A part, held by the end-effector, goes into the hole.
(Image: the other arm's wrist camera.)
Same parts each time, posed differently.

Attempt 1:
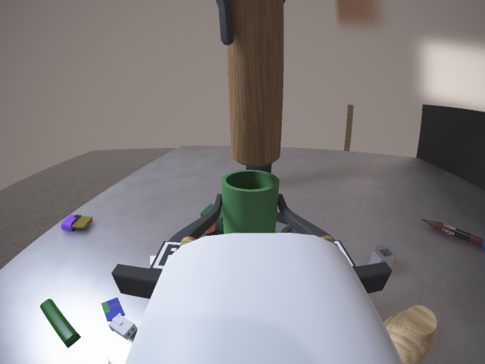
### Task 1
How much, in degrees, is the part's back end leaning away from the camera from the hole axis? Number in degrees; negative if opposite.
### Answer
-9
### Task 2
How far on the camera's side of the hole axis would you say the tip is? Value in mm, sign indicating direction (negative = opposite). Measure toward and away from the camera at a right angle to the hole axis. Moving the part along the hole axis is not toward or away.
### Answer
-2
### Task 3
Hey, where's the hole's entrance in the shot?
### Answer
(250, 179)
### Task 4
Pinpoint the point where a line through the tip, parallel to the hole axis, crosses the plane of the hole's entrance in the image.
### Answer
(255, 177)
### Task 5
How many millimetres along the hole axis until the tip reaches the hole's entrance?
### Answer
12 mm

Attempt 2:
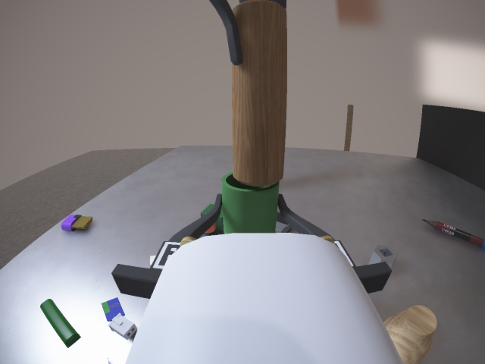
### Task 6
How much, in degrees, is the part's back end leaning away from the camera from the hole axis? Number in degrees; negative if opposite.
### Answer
0
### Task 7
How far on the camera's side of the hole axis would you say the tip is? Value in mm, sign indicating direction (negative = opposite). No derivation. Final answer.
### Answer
4
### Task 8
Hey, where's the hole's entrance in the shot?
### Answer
(250, 179)
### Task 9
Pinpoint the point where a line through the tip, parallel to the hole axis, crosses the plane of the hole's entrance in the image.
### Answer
(257, 182)
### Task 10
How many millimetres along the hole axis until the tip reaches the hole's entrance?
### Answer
2 mm
